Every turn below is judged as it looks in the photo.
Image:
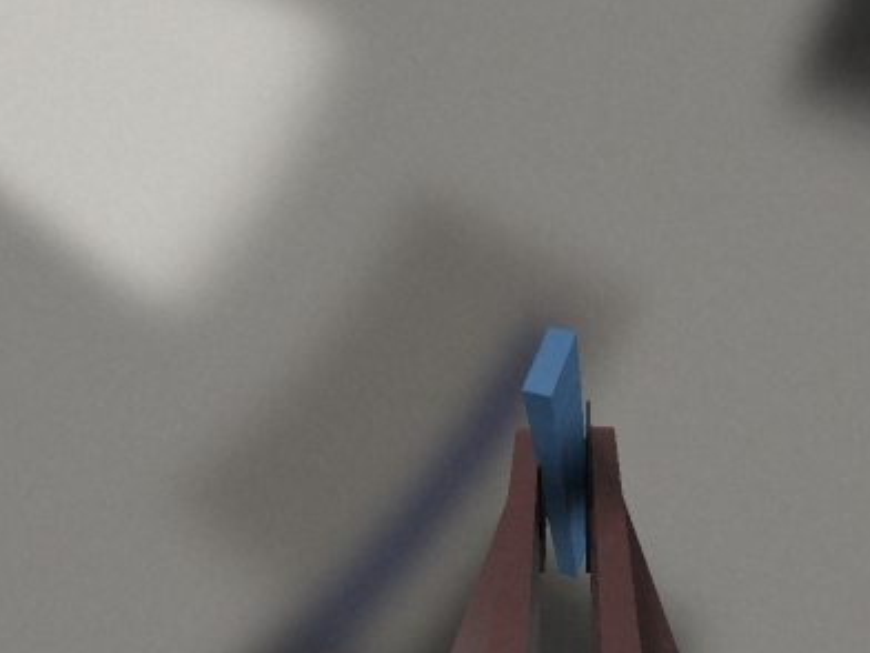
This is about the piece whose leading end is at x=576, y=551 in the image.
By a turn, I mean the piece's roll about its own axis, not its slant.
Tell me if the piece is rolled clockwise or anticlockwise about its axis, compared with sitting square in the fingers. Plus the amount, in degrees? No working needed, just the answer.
18 degrees clockwise
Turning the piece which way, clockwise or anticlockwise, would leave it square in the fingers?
Anticlockwise
